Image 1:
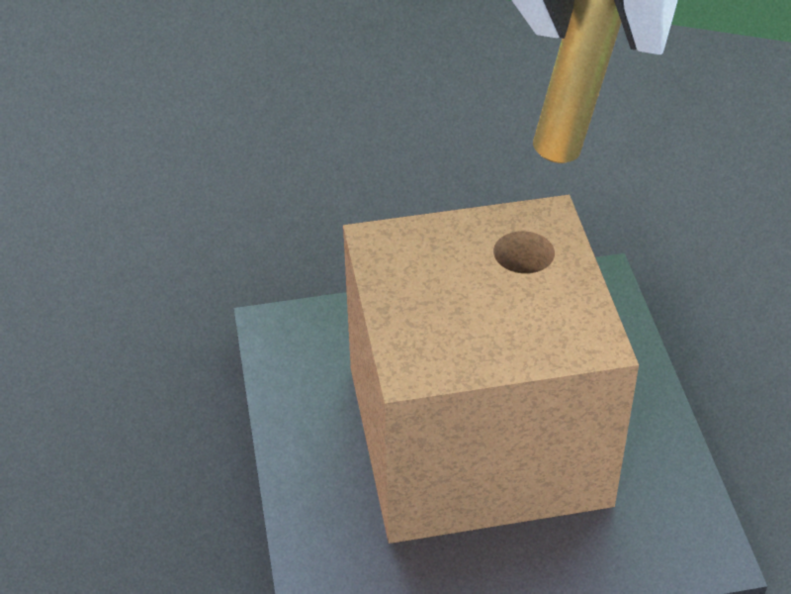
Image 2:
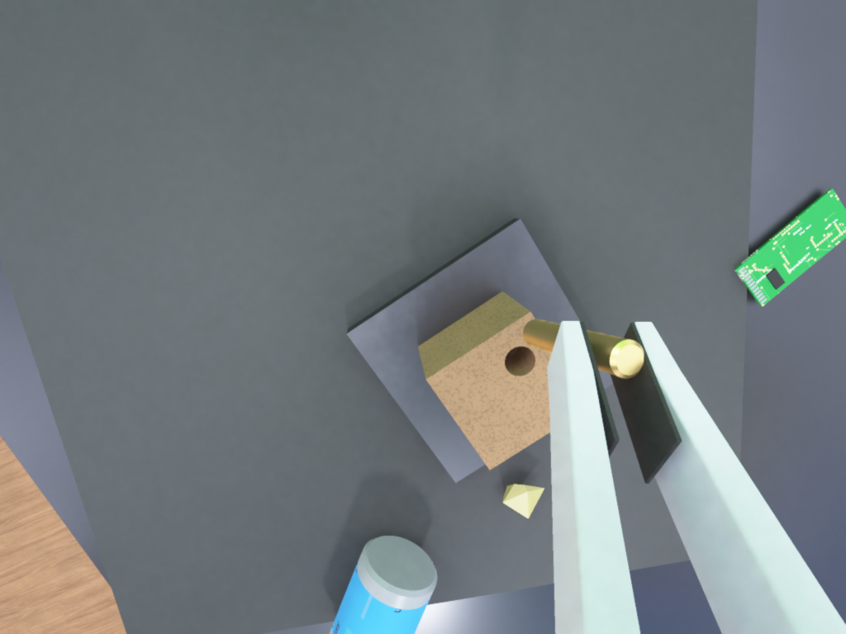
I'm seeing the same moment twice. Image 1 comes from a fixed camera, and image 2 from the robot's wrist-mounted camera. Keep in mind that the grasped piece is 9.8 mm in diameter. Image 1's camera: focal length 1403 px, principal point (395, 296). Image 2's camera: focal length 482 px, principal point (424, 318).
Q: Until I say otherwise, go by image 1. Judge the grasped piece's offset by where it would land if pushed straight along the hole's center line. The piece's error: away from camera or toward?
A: Away from the camera.
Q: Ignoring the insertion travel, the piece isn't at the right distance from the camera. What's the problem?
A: It's too far from the camera.
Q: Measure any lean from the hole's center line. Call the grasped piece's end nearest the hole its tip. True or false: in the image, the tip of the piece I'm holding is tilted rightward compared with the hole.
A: False
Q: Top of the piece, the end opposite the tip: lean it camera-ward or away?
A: Camera-ward
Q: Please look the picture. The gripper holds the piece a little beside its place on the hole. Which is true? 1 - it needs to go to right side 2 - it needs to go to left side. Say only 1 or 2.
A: 2
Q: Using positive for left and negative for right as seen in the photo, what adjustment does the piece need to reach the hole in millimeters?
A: +4.6 mm
